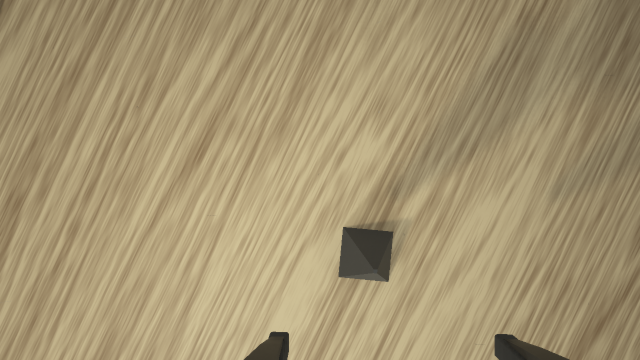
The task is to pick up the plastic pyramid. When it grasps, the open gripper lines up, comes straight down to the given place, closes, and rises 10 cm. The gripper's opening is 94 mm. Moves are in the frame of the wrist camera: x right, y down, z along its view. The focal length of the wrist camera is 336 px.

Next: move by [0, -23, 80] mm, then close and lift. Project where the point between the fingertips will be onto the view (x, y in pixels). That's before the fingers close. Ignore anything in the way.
[366, 254]

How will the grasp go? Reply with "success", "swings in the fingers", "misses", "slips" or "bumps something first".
success
